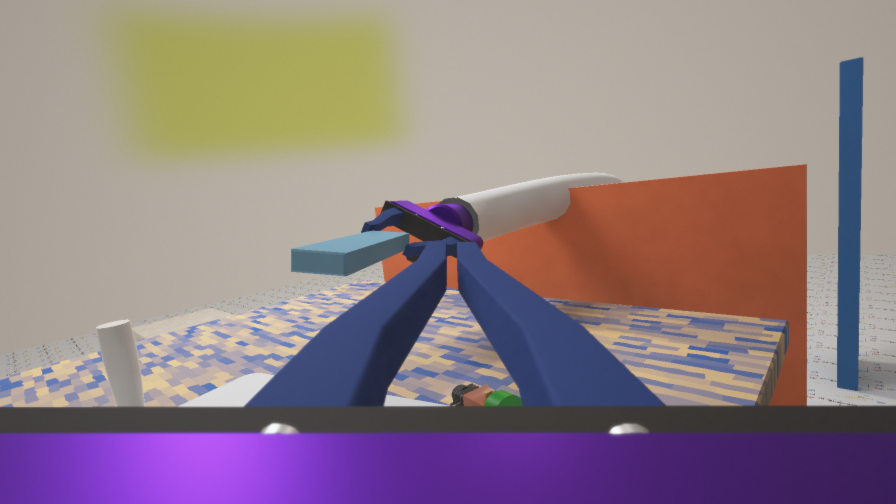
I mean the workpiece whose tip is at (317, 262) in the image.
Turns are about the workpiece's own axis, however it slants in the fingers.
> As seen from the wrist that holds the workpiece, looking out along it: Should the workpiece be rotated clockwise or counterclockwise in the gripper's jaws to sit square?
Counterclockwise
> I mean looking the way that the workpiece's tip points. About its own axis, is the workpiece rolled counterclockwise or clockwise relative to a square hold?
Clockwise
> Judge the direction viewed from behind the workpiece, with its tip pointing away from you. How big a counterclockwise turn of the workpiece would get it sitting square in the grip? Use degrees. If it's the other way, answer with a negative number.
22
